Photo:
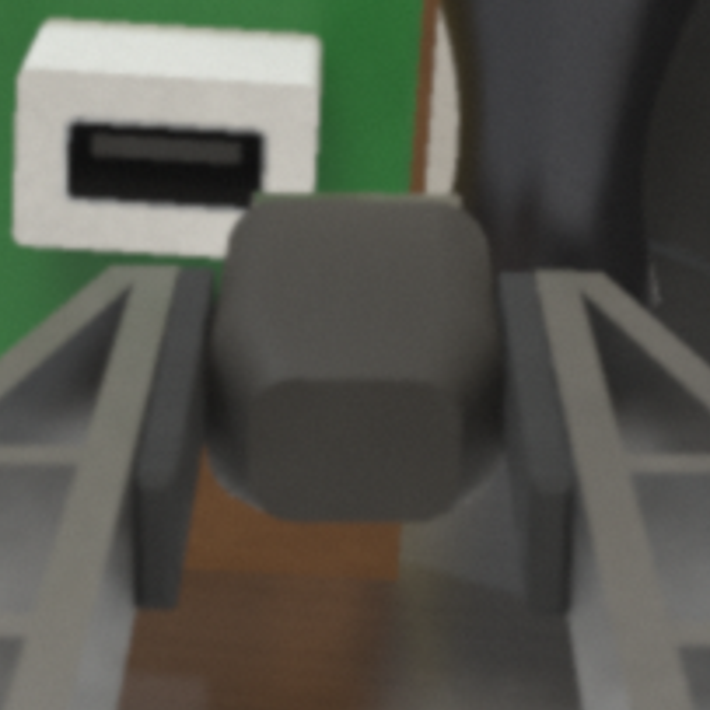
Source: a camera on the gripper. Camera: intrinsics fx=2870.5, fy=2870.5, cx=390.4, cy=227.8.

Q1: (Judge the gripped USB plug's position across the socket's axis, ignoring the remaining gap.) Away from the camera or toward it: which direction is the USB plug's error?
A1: Toward the camera.
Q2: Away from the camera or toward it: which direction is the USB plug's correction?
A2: Away from the camera.
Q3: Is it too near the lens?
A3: Yes
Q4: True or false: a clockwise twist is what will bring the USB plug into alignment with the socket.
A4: True
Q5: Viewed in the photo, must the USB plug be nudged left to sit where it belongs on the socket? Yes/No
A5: Yes
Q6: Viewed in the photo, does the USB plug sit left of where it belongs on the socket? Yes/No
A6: No
